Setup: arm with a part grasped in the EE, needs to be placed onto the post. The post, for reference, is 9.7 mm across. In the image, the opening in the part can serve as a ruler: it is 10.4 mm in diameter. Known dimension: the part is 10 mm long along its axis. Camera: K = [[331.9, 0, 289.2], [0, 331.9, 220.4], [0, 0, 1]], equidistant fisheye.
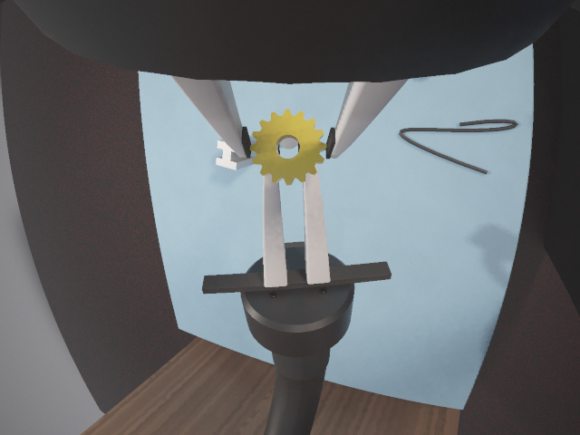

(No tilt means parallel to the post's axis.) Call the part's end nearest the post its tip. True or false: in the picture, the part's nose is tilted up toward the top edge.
False

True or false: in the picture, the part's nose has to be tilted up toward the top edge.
True

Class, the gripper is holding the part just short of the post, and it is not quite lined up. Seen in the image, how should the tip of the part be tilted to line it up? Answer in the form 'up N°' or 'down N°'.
up 15°

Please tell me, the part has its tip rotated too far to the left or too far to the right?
Too far to the right.

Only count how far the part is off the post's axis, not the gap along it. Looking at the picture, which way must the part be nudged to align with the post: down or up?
Up
